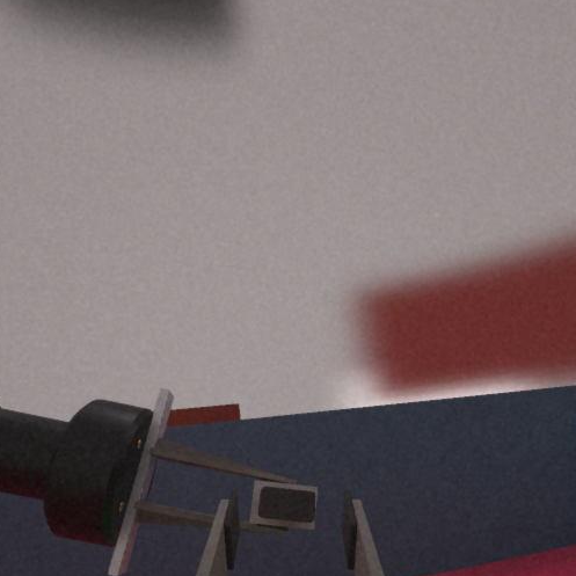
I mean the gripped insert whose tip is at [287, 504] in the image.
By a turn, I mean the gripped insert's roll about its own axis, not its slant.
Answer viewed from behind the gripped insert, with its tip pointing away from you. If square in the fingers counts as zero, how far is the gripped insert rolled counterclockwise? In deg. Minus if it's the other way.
-5
